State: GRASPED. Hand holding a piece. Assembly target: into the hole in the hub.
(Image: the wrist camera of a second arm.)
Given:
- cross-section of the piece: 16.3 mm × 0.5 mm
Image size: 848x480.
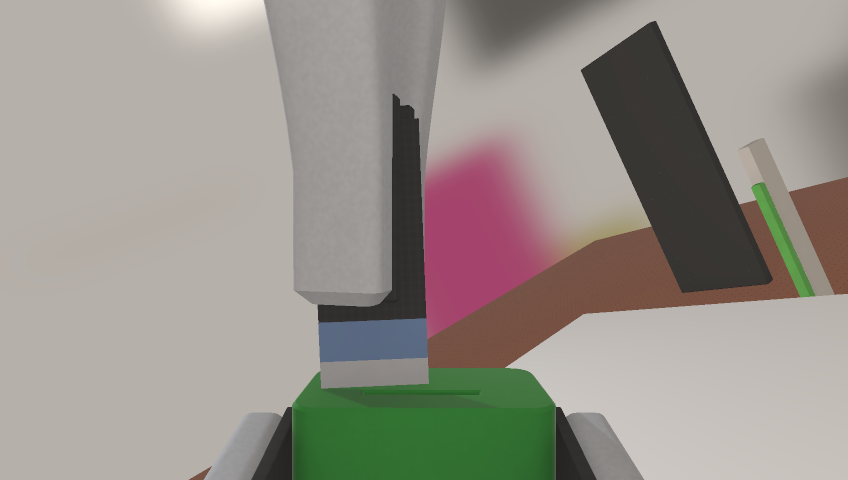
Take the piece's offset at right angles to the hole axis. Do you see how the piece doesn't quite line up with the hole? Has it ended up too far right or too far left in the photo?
It's ended up too far left.
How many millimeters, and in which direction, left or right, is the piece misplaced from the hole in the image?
6.9 mm, left
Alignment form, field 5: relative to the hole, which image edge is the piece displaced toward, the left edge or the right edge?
Left edge
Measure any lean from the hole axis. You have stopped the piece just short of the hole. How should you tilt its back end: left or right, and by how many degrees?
Right, 2°
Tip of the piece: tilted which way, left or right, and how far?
2° to the right
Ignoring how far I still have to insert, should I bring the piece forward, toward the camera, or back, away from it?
I should bring it forward.
